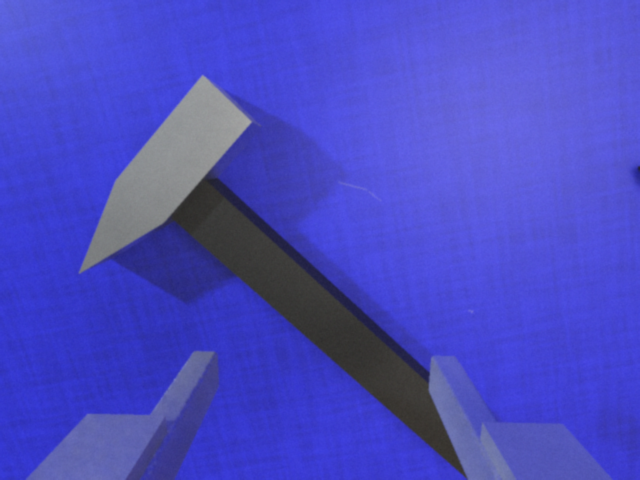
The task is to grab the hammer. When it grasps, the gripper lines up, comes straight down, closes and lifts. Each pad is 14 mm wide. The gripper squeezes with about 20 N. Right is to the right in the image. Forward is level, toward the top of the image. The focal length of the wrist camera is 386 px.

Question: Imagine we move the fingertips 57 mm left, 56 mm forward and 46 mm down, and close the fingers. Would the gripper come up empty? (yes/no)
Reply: no

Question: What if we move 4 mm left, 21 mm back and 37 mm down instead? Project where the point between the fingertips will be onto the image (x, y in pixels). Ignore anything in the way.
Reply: (315, 369)

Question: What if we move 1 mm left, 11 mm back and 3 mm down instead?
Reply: (321, 394)

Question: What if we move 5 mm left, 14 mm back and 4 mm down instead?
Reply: (309, 398)

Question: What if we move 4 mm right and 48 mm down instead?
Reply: (333, 315)
